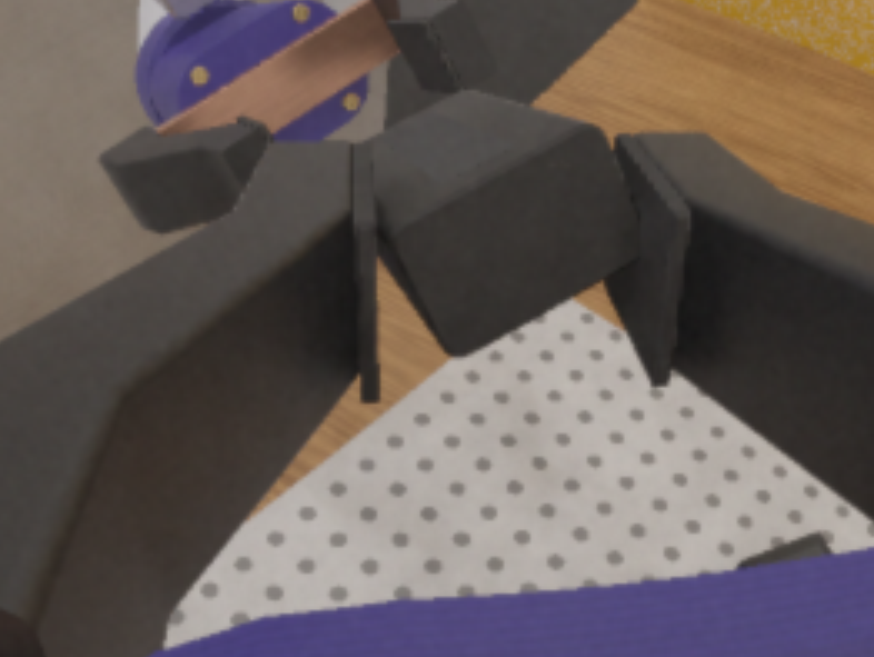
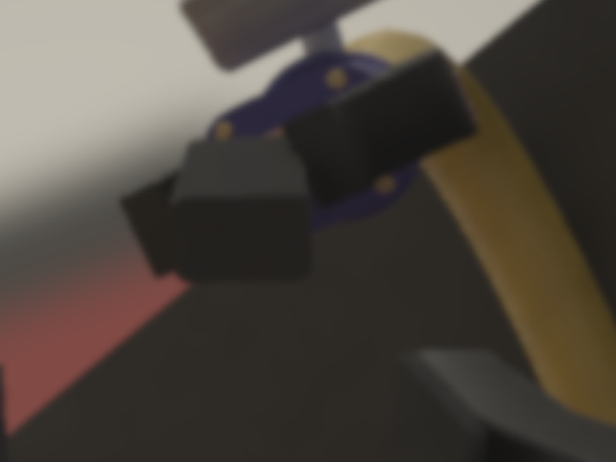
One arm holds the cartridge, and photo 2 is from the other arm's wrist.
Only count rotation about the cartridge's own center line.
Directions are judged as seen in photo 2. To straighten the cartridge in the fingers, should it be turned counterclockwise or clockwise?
counterclockwise
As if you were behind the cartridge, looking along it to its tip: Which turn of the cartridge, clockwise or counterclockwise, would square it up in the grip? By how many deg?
25 degrees clockwise
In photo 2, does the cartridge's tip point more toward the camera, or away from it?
toward
